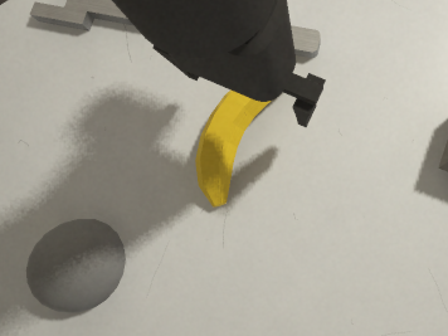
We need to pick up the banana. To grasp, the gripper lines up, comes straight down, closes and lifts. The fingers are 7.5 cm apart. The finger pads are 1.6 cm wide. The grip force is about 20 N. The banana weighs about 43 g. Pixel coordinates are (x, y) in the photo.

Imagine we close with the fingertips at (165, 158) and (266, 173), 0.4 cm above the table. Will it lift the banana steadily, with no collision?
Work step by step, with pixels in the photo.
Way in: clear.
The fingers overlap it by 2.0 cm from their tips.
Width at the pads: 2.7 cm
Once gripped, the pads press on it head-on.
Weight: about 43 g
Center of mass: (233, 126), 3.0 cm horizontally from the middle of where it's gripped
The pads can hold that.
Answer: Yes.
